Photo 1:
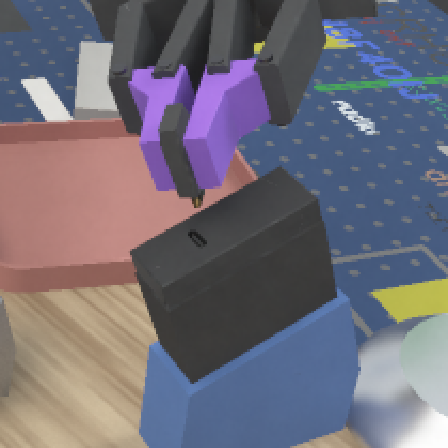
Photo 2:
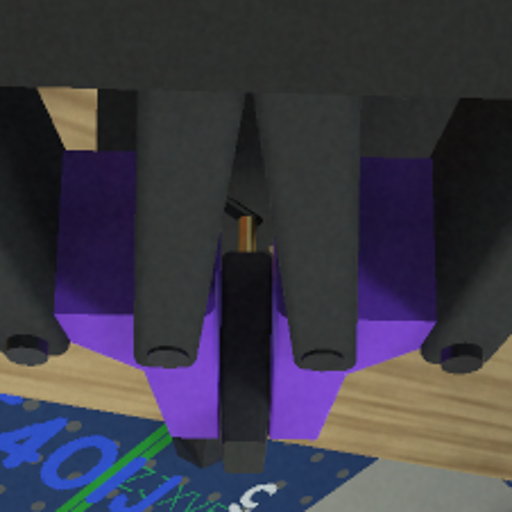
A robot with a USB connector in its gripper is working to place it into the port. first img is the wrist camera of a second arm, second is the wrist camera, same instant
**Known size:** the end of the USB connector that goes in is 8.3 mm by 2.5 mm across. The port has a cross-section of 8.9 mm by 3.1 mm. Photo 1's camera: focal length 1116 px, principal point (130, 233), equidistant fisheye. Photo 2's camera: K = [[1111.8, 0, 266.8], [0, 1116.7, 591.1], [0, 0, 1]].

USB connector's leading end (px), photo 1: (199, 198)
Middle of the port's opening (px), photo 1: (197, 238)
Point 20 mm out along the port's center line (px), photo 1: (183, 189)
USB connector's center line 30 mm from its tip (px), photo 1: (173, 124)
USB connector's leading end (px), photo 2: (247, 231)
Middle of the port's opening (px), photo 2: (239, 212)
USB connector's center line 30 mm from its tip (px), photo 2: (244, 438)
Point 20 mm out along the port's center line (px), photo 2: (242, 336)
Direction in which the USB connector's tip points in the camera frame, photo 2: [0.01, -0.97, 0.23]
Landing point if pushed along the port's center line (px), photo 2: (245, 176)
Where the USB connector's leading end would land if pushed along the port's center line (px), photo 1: (205, 219)
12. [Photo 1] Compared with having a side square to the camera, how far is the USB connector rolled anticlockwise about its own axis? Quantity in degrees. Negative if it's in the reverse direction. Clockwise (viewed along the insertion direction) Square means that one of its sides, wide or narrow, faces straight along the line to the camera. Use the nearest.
-24.6
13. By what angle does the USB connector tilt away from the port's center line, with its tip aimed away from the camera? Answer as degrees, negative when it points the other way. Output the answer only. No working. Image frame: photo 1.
1.2
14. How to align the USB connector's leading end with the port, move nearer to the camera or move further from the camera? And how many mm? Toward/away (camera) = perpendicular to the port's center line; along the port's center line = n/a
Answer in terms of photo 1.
Nearer, 7.3 mm
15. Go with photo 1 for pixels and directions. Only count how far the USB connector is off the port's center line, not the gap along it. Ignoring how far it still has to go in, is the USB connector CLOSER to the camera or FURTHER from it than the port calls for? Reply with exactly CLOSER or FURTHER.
FURTHER
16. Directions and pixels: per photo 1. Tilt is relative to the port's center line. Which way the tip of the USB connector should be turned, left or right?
It should be turned to the left.
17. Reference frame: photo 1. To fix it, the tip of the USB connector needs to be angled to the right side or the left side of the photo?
It needs to be angled to the left side.
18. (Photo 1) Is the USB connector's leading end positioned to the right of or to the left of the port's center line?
Right
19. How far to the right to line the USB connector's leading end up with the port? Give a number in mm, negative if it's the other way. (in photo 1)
-4.0
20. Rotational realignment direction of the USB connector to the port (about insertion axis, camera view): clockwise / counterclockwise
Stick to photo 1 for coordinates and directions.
counterclockwise
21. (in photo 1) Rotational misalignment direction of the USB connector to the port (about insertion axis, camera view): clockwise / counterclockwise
clockwise
